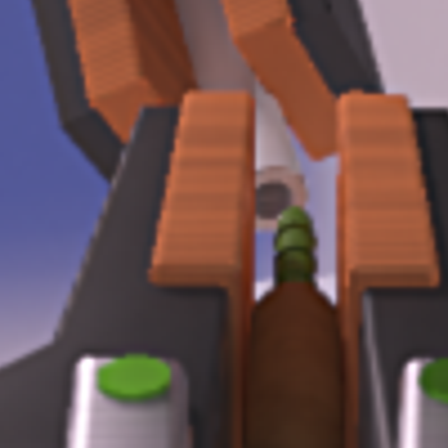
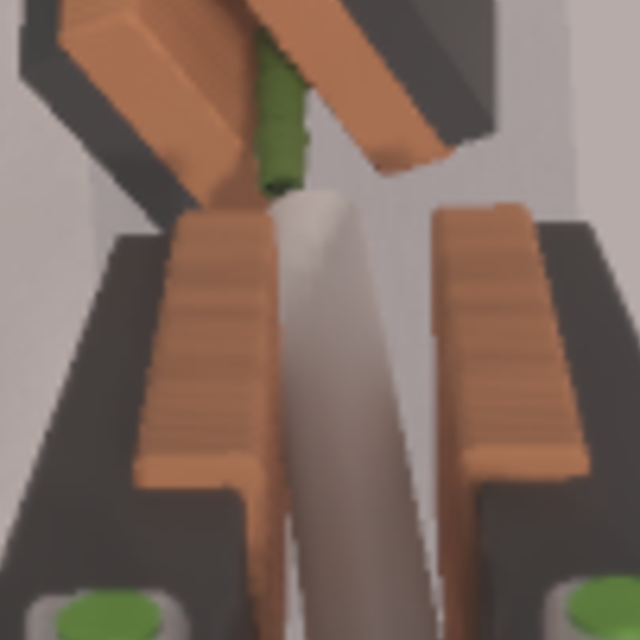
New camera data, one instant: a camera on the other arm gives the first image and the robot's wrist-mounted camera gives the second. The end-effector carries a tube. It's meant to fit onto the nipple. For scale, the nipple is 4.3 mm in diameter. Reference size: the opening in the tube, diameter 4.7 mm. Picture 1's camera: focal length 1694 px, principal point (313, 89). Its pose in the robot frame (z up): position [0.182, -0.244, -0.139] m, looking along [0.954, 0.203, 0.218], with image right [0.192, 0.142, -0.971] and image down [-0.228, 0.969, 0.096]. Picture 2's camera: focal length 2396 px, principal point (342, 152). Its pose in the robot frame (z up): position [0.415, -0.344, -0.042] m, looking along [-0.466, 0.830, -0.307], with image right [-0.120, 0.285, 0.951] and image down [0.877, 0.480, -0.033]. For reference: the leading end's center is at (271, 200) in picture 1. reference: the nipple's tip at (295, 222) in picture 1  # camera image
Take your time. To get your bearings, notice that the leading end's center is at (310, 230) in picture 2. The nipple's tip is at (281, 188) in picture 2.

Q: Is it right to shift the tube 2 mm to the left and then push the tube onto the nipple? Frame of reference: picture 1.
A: Not yet. That move goes the wrong way. Swing the tube's tail end 11° to the right and 11° away from the viewer, pivoting on its leading end. Move the tube 2 mm to the right. Then guide it straight on.
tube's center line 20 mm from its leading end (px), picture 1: (239, 98)
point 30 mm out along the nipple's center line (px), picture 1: (296, 113)
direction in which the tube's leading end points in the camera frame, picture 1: [0.20, 0.51, -0.84]
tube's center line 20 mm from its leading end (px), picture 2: (339, 421)
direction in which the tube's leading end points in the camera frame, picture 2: [-0.11, -0.59, 0.80]
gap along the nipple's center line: 5 mm
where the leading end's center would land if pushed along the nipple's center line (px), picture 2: (310, 177)
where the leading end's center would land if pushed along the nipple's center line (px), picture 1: (270, 220)
